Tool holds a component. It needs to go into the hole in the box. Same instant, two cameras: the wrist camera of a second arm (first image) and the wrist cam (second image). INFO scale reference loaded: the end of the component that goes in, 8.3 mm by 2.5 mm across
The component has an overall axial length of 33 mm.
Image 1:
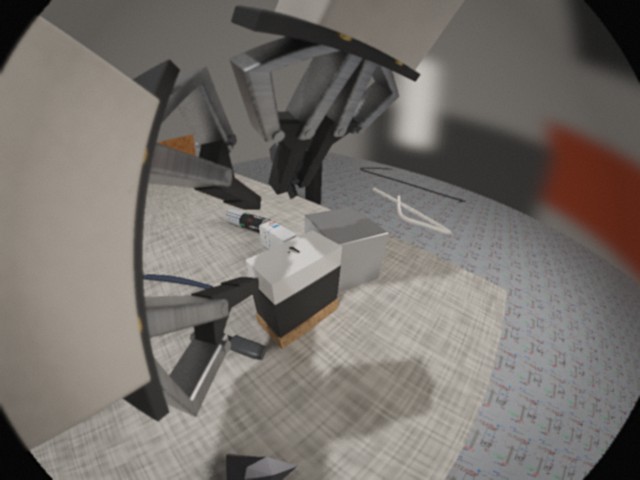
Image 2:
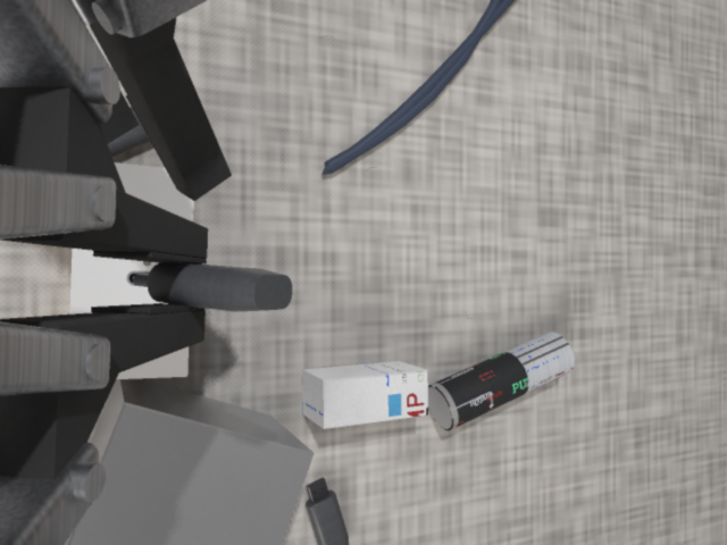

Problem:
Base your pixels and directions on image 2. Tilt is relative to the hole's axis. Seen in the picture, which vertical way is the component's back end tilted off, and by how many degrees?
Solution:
Down, 3°
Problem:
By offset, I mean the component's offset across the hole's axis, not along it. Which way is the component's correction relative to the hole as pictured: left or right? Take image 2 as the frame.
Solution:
Right
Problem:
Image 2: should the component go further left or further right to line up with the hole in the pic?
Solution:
further right
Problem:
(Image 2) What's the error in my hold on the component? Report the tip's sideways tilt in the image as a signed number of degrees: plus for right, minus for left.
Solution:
-35°
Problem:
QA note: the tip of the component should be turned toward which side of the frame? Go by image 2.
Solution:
Right
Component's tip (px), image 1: (294, 197)
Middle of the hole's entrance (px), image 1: (294, 249)
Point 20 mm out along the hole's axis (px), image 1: (293, 222)
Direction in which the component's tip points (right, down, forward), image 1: [0.35, 0.94, 0.06]
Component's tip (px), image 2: (149, 279)
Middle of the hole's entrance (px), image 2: (146, 278)
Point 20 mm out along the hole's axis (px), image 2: (152, 279)
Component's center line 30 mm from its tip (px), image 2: (261, 291)
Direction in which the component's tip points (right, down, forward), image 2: [-0.86, -0.06, 0.51]
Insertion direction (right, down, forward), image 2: [-0.41, -0.01, 0.91]
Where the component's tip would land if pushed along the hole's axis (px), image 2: (138, 277)
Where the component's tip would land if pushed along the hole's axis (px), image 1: (296, 251)
